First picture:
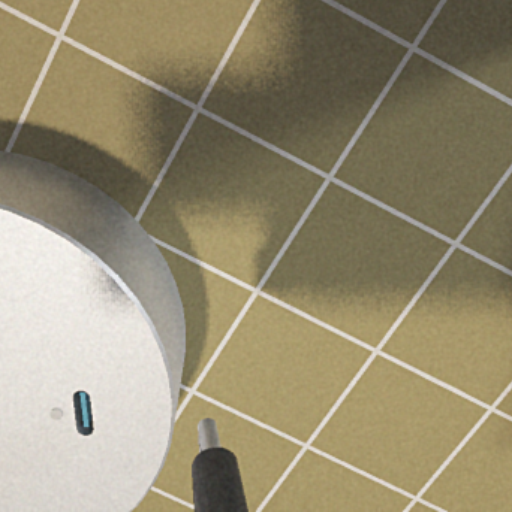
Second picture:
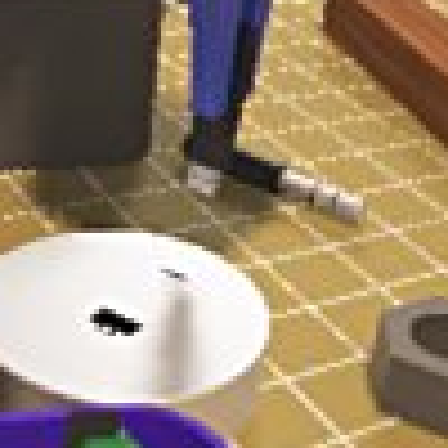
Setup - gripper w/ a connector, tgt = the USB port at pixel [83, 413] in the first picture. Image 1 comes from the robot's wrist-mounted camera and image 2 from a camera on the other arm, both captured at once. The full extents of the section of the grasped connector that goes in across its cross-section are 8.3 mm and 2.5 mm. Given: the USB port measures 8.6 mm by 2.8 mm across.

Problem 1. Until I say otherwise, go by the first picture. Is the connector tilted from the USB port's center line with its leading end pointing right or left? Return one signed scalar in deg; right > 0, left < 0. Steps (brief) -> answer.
Leading end at (207, 441)
10 mm back along its center line: (218, 502)
If it were straight, that would be at (202, 500)
The difference has a component of 15.7 px right
At about 8.28 px/mm, that's 15.7 / 8.28 = 1.9 mm
Its rear end leans asin(1.9 / 10) = 11° that way, so its leading end points left
Answer: -11

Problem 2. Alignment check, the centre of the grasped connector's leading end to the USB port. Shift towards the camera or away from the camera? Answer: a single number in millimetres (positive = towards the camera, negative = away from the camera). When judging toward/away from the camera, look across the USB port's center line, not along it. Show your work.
The first picture: leading end at (207, 441), USB port at (83, 413)
The second picture: leading end at (199, 189), USB port at (174, 274)
Let g be the gap along the axis, d the offset away from the first picture's camera, and s the offset to the right in the first picture
s ≈ 18.4 mm
In the first picture it looks -1.3 mm out along the axis: 0.66 g + 0.75 d - 0.09 s = -1.3
In the second picture it looks 22.1 mm out along the axis: 0.85 g - 0.35 d + 0.4 s = 22.1
Solving: g = 12.9 mm, d = -10.9 mm
Answer: -10.9

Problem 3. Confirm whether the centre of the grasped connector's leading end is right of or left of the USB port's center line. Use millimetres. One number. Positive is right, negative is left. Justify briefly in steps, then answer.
Leading end at (207, 441), USB port at (83, 413)
Gap along the axis ≈ 12.9 mm
Pushed straight in, it lands at (212, 380)
Its miss has a component of 119.6 px right
Scale that way ≈ 6.51 px/mm
Offset = 119.6 / 6.51 = 18.4 mm
Answer: 18.4

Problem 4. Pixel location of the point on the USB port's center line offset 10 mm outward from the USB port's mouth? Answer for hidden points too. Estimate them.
(67, 460)

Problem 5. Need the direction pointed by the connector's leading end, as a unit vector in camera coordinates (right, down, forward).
[-0.13, -0.36, 0.93]

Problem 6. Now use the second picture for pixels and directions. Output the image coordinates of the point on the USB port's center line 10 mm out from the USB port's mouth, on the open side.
(178, 239)

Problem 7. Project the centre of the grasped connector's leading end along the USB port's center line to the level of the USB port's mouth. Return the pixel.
(194, 233)
